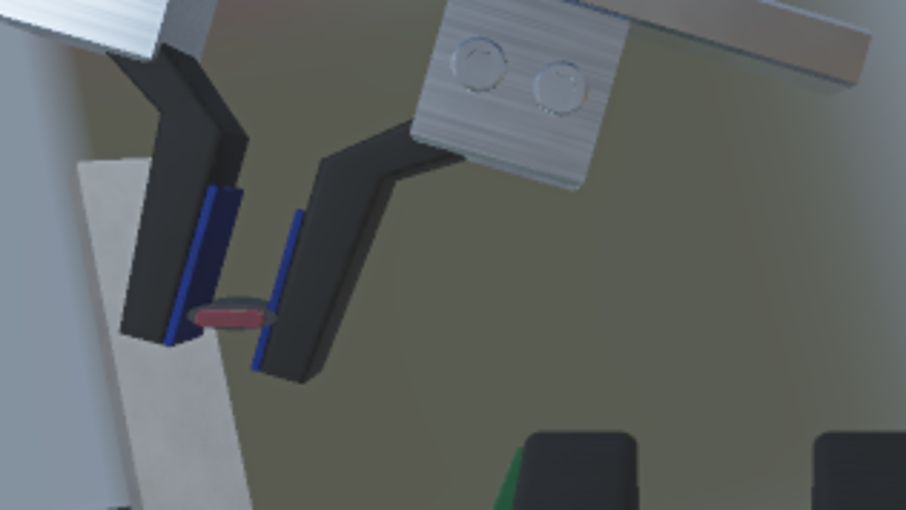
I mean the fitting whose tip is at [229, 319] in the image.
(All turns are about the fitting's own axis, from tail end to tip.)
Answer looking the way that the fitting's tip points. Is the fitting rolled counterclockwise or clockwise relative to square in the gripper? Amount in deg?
14° clockwise

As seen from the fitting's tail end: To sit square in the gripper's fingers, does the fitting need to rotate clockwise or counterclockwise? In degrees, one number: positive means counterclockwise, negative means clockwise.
14
